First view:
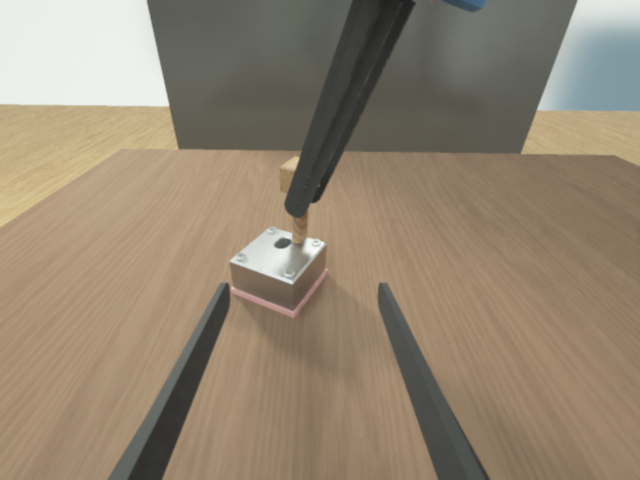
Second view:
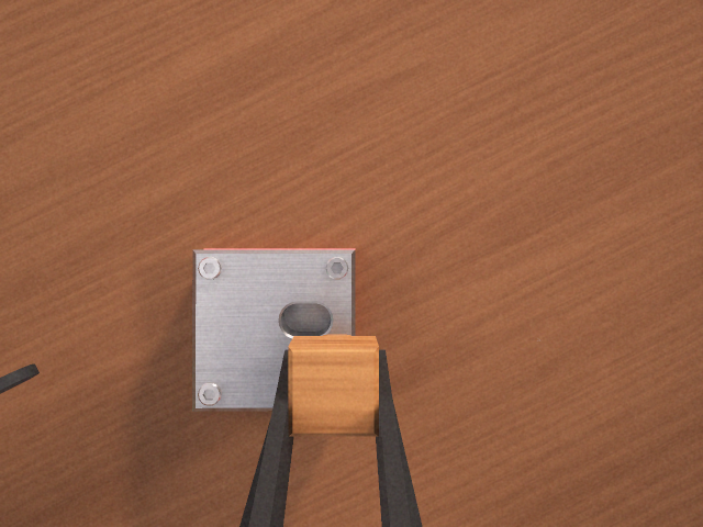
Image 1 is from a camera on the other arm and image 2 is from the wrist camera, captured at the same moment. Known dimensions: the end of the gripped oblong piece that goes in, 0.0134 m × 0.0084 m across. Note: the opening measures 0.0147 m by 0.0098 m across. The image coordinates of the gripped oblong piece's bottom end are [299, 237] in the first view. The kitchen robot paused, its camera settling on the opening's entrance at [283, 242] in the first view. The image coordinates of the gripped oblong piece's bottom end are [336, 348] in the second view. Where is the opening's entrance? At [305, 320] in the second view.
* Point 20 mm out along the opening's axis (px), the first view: [282, 217]
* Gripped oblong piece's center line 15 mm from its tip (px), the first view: [299, 220]
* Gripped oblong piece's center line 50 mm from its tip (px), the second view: [333, 386]
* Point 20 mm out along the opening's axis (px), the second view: [303, 326]
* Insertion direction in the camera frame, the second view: [-0.03, 0.01, 1.00]
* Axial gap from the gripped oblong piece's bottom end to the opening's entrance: 1.3 mm
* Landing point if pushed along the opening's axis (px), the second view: [336, 348]
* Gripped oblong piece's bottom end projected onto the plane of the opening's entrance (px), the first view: [299, 239]

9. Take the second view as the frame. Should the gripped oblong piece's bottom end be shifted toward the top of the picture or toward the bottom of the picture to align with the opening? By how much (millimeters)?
Up, 8.2 mm

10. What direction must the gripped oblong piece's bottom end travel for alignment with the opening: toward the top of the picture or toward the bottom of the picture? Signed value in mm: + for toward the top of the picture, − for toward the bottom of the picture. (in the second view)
+8.2

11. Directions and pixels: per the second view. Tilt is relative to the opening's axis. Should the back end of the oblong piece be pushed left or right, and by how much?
Right, 1.8°

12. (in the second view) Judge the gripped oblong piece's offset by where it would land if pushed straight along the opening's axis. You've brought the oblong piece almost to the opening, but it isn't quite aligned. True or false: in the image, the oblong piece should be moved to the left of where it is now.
True

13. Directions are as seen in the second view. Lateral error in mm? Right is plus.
9.1 mm

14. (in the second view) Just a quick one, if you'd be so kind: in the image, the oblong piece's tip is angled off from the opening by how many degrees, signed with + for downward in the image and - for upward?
-2.1°

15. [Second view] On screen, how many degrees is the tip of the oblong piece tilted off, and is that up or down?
2.1°, up

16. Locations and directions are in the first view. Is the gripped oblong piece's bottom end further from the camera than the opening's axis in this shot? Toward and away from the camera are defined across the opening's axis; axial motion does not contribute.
Yes
